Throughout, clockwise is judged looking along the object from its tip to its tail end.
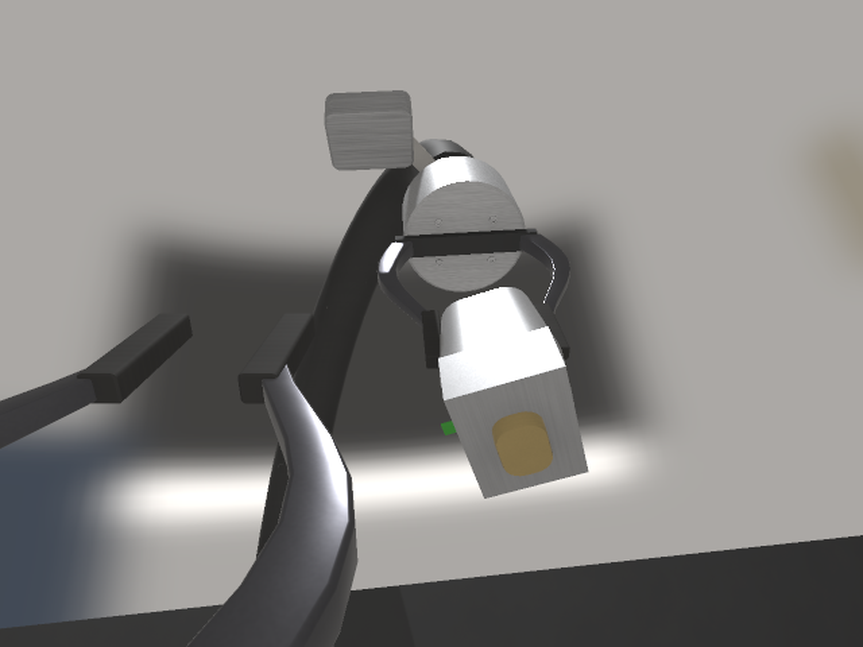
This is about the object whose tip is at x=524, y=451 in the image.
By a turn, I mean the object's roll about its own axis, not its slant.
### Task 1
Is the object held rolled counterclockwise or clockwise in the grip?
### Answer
counterclockwise
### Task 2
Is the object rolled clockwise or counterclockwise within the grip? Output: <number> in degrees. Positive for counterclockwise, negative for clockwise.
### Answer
15.9
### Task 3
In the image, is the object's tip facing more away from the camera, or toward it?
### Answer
toward
